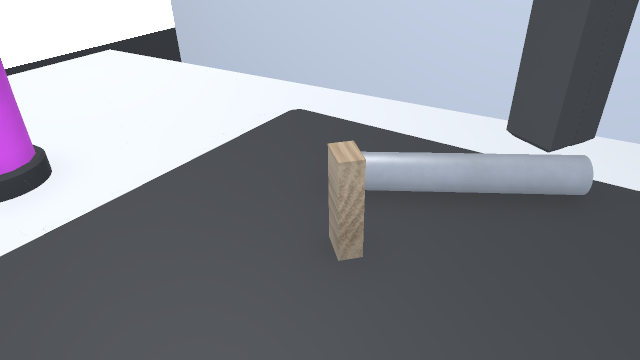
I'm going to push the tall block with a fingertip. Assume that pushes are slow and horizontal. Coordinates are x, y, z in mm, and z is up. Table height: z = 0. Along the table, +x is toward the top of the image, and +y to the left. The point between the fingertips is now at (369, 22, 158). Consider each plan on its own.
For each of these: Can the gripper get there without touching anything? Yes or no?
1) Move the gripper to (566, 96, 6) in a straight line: No
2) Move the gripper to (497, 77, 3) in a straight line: No
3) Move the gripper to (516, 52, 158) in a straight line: Yes
